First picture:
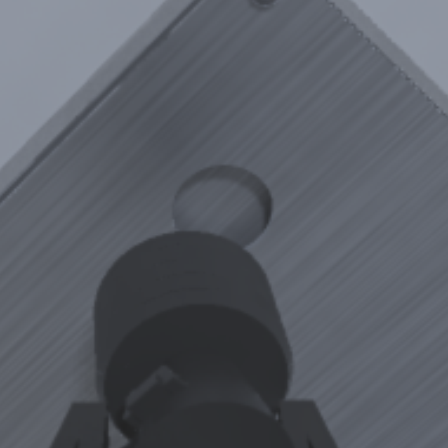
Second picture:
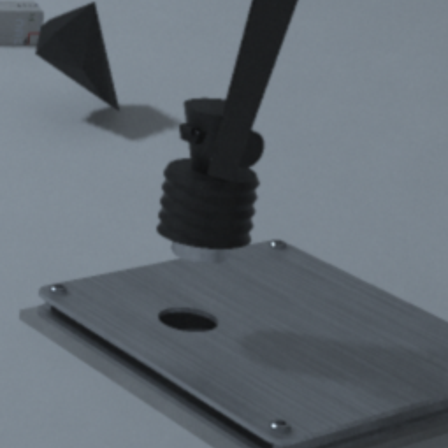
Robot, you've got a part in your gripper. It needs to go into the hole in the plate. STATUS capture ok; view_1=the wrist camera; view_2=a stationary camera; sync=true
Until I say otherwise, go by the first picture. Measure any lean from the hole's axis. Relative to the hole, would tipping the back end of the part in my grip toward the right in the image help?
No
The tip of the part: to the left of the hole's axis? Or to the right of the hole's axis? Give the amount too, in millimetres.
8 mm left
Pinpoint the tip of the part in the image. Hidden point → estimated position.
[180, 291]
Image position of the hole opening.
[222, 211]
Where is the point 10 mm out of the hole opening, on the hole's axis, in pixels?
[227, 238]
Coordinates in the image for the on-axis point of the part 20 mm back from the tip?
[193, 364]
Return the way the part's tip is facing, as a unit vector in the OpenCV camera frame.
[-0.11, -0.37, 0.92]
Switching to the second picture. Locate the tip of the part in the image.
[201, 254]
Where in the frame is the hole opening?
[188, 319]
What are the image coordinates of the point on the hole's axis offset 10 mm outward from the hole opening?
[192, 288]
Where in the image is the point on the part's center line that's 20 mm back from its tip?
[210, 186]
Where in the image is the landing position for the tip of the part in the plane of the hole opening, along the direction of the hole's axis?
[190, 331]
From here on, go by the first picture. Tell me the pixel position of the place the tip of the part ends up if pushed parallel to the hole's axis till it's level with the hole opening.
[174, 221]
